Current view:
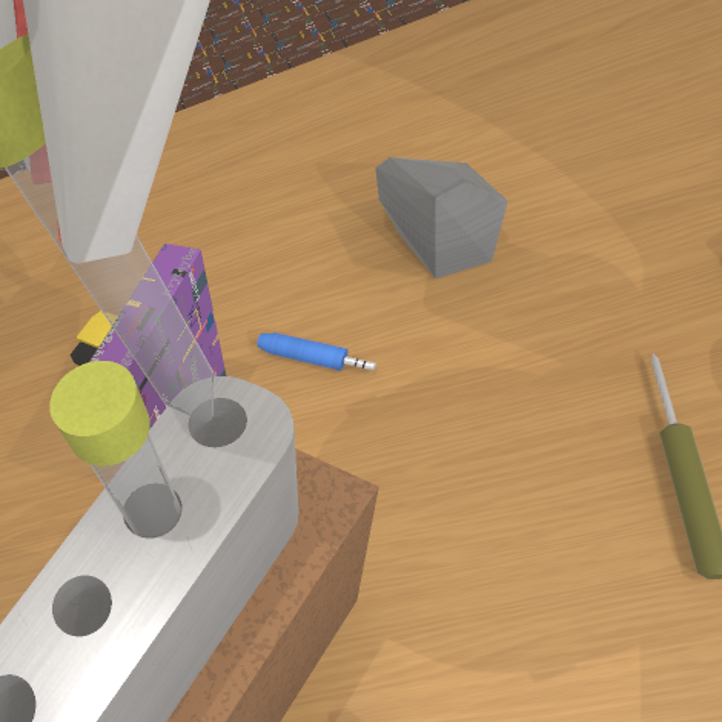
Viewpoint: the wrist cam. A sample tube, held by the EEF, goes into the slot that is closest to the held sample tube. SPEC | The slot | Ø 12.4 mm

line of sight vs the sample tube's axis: 47°
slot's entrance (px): (217, 422)
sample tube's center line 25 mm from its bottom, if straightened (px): (185, 337)
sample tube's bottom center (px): (206, 417)
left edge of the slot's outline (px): (188, 430)
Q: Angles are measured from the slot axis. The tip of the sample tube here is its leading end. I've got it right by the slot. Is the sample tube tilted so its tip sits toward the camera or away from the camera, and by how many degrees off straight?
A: Tip toward the camera, 11°
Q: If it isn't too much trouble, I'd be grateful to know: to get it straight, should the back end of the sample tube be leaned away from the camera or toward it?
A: Toward
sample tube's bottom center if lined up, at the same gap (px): (215, 413)
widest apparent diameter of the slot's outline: 59 px
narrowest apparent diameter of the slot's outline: 48 px
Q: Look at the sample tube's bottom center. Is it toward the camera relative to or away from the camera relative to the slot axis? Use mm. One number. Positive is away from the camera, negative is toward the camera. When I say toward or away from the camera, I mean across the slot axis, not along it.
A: -0.3
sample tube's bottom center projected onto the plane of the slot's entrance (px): (209, 425)
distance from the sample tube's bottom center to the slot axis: 1.8 mm
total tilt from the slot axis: 16°
